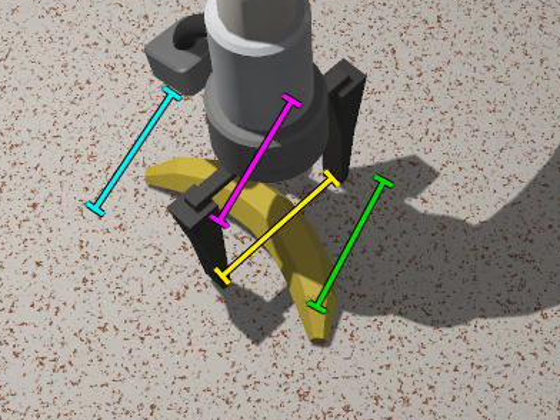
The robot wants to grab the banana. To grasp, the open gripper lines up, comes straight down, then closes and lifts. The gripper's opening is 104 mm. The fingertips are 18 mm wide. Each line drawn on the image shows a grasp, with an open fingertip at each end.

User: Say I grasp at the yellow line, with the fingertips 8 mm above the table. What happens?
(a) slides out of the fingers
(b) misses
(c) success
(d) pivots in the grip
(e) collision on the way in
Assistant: c
